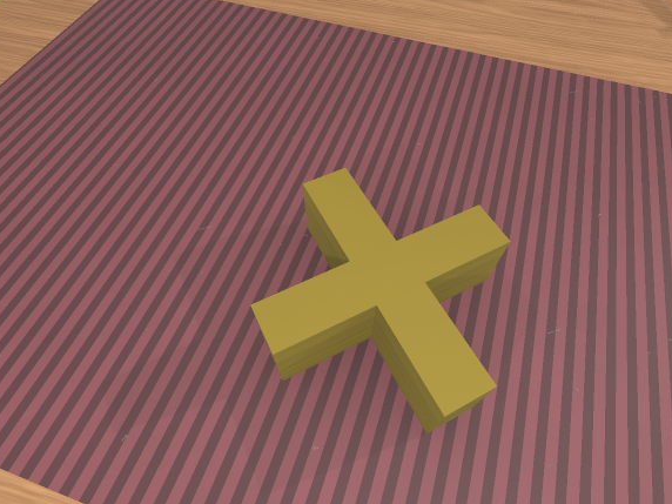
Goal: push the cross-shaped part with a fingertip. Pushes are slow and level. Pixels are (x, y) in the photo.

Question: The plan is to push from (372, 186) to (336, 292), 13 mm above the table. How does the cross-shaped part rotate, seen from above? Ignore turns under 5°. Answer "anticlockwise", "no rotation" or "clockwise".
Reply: anticlockwise
